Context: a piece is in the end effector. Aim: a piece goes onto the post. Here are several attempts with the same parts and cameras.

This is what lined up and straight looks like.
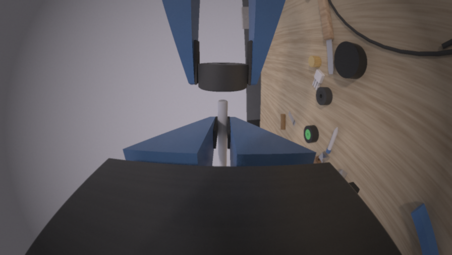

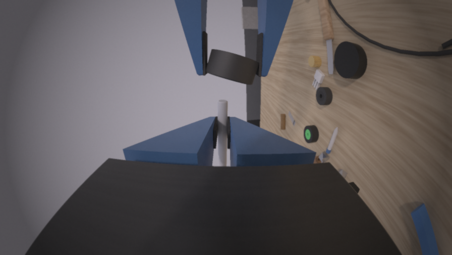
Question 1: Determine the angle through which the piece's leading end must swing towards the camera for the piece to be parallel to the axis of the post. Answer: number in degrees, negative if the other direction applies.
-4
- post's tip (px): (222, 100)
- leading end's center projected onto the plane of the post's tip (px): (228, 100)

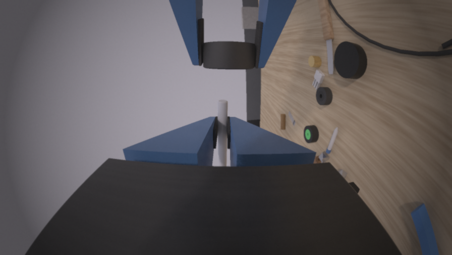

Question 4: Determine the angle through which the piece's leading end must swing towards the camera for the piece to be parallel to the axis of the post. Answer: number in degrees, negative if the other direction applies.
0
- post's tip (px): (222, 100)
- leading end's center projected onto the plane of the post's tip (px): (228, 101)

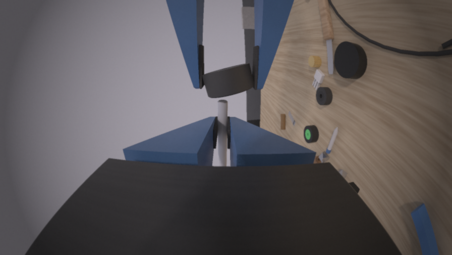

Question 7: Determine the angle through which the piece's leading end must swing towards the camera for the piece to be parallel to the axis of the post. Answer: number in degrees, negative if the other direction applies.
-3
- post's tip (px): (222, 100)
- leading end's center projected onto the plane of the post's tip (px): (231, 100)

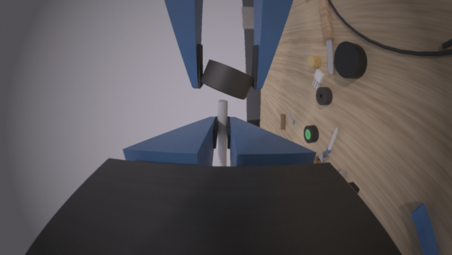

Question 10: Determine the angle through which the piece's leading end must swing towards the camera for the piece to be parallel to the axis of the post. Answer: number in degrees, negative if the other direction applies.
-7
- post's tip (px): (222, 100)
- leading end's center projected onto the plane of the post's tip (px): (222, 100)

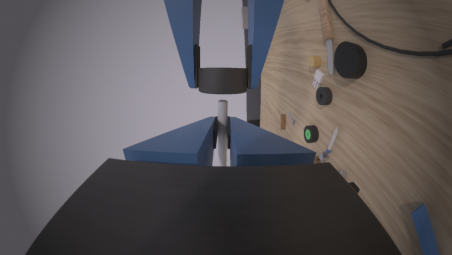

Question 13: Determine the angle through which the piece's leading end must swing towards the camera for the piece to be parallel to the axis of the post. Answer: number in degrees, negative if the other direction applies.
-5
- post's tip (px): (222, 100)
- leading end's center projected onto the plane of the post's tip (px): (222, 100)

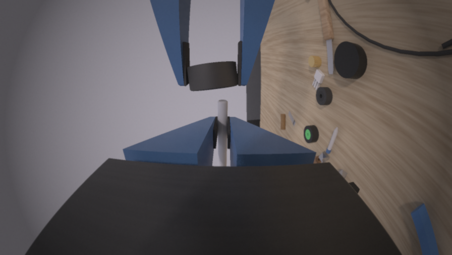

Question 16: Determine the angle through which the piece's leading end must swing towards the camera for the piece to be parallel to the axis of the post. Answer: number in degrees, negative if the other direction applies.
-7
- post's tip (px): (222, 100)
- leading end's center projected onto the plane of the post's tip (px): (214, 100)
